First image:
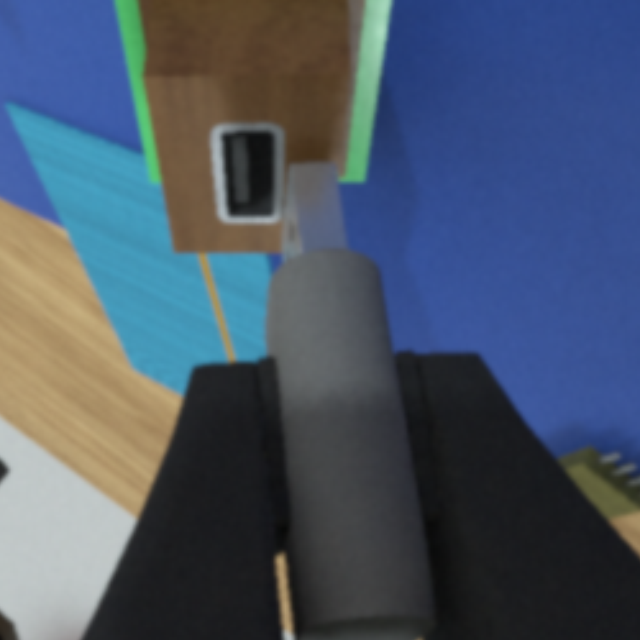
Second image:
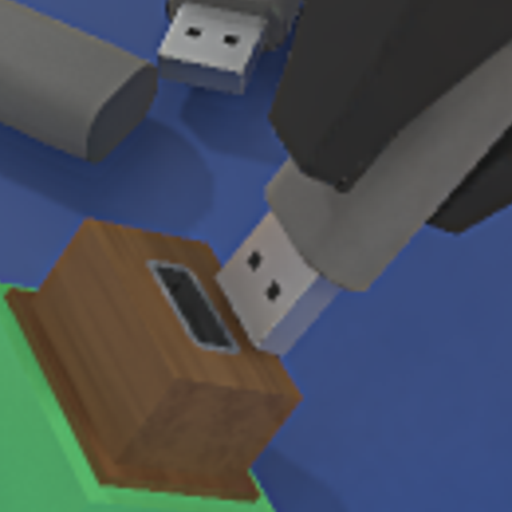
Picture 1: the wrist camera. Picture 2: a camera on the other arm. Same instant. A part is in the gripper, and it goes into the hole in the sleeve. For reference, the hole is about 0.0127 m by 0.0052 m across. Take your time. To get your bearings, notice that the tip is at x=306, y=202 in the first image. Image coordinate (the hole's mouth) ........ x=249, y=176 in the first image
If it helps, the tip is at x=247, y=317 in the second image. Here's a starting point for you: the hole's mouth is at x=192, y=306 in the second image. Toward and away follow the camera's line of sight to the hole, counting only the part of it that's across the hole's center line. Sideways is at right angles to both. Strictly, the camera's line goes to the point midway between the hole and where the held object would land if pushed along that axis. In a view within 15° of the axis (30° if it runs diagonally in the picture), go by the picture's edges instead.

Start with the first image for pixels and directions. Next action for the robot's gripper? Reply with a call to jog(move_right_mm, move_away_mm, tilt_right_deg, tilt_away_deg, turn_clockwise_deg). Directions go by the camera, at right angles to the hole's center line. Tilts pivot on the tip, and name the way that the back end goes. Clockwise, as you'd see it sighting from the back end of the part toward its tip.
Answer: jog(-5.9, -2.2, -6, 0, -3)
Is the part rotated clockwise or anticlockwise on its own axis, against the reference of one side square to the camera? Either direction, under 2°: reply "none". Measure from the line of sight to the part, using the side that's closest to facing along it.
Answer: clockwise
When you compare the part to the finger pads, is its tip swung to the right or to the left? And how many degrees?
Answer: 0°
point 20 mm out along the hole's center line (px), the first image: x=242, y=347
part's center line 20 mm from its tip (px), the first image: x=327, y=373
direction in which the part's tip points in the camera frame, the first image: [-0.04, -0.90, 0.44]
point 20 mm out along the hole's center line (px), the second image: x=289, y=171
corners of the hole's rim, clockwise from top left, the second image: x=152, y=265, x=187, y=271, x=233, y=349, x=197, y=343
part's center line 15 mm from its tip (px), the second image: x=329, y=220
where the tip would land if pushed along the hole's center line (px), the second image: x=240, y=327
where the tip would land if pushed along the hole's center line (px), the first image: x=306, y=191
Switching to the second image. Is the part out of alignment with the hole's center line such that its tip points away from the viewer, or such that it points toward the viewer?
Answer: toward
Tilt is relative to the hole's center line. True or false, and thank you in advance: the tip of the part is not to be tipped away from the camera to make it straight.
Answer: False
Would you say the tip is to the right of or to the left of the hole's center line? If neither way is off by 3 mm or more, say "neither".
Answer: right
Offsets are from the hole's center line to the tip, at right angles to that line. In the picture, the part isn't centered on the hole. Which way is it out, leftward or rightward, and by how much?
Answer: Rightward, 5.6 mm
